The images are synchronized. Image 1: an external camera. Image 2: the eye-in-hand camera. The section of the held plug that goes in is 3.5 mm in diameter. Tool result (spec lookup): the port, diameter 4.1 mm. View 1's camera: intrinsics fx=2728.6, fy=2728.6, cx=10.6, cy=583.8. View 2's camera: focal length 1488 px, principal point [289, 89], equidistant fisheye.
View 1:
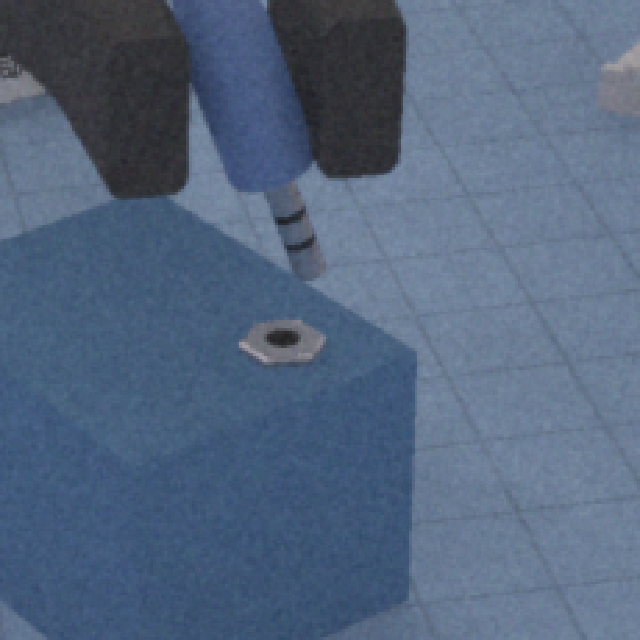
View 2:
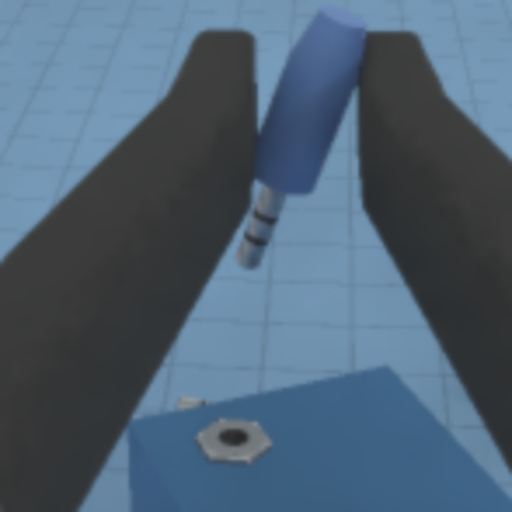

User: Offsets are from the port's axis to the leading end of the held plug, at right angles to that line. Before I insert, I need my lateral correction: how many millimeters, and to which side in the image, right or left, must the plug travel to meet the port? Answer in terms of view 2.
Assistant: 1 mm, left

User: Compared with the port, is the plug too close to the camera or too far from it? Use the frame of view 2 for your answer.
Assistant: Too far

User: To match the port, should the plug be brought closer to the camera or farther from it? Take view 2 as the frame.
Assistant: Closer

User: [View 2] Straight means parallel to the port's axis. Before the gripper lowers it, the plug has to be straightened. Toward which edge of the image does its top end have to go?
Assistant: Left

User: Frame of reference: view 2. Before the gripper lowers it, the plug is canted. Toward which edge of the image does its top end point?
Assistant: Right
